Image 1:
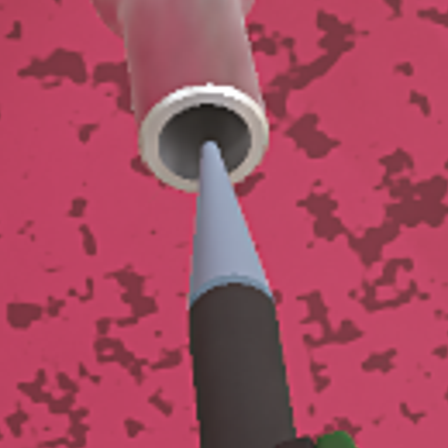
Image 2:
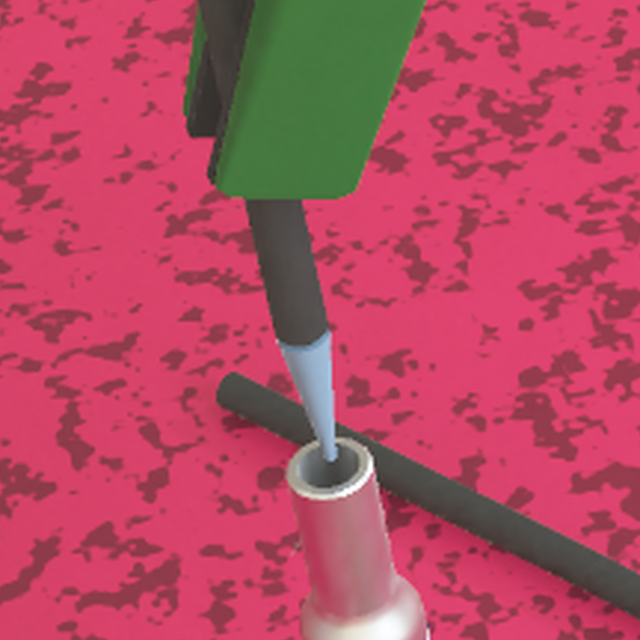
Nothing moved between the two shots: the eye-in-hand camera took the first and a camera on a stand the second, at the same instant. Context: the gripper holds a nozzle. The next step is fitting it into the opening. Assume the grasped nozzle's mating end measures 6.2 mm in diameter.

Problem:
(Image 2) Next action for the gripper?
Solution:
It's lined up and straight, so push it straight in.
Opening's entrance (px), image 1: [204, 143]
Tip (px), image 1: [209, 148]
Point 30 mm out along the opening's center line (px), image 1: [252, 399]
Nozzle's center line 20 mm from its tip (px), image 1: [231, 315]
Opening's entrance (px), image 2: [328, 465]
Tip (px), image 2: [330, 458]
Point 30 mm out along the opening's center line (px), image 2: [288, 275]
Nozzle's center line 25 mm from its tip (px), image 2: [294, 295]
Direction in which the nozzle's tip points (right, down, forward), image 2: [0.13, 0.73, 0.67]
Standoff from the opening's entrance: 1 mm
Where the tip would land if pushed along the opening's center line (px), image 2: [332, 466]
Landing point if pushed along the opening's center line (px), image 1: [207, 138]
